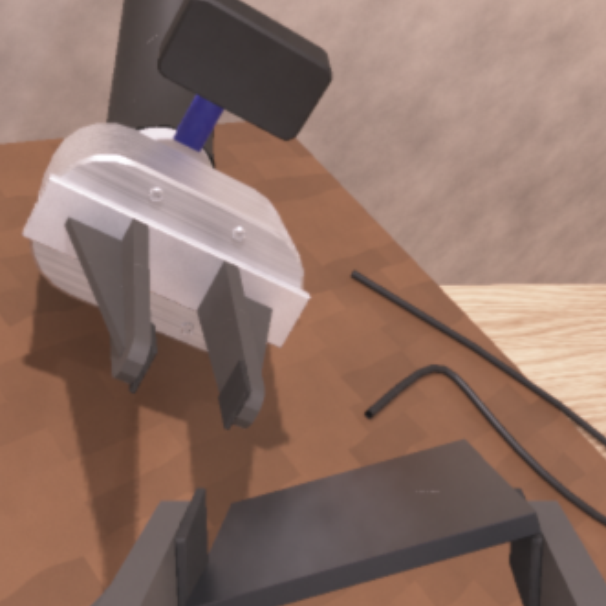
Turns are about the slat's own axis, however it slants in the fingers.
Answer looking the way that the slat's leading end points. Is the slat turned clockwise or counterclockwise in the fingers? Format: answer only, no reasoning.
Counterclockwise
